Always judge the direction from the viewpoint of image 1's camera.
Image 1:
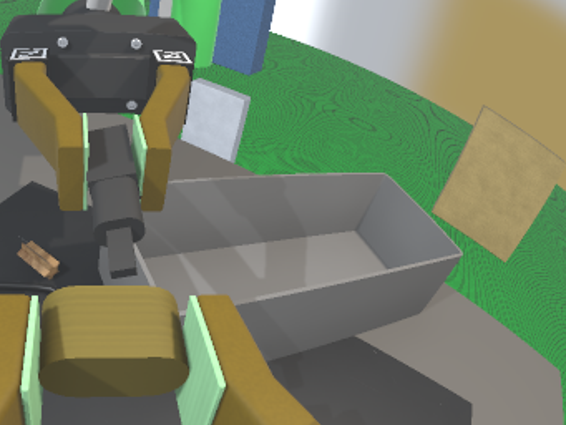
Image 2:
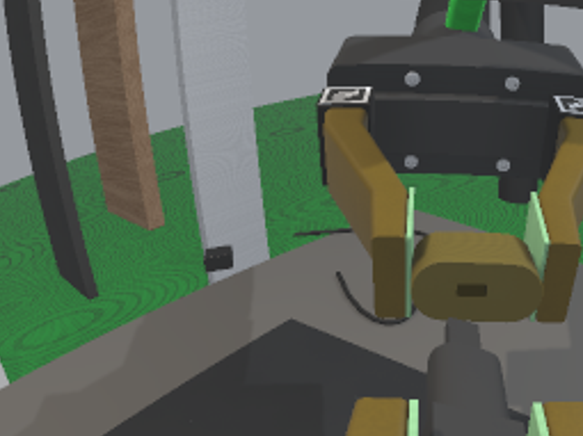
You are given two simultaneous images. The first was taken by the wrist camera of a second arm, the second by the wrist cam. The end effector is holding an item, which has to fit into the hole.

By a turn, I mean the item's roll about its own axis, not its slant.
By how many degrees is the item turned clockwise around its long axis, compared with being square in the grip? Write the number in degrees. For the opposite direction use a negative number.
-14
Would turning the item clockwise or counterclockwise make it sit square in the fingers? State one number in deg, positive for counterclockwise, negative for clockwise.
-14
